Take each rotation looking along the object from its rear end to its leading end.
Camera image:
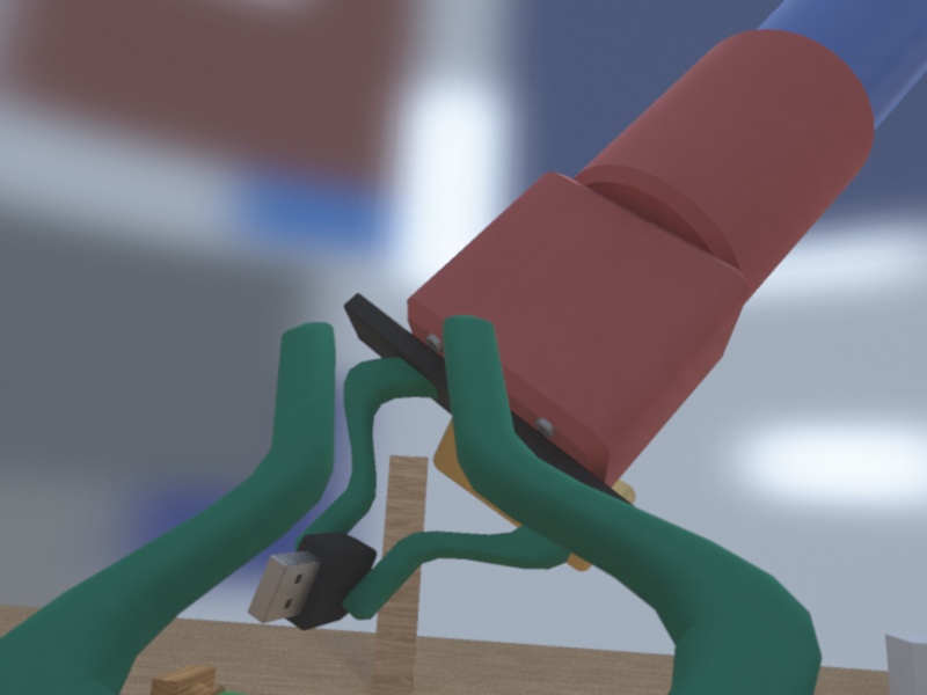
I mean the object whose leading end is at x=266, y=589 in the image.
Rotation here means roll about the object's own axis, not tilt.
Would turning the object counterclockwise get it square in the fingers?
yes
